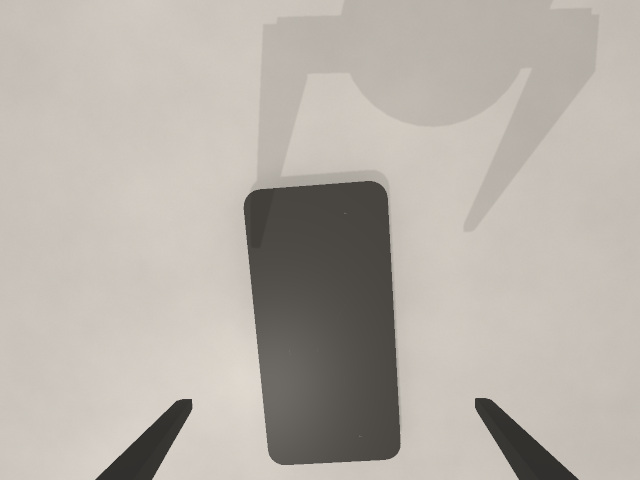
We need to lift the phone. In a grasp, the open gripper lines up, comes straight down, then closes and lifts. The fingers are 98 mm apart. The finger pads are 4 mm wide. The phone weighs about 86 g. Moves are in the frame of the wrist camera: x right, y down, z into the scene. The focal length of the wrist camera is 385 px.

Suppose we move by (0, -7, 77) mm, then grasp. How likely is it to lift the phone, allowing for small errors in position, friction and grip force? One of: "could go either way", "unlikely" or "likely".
could go either way
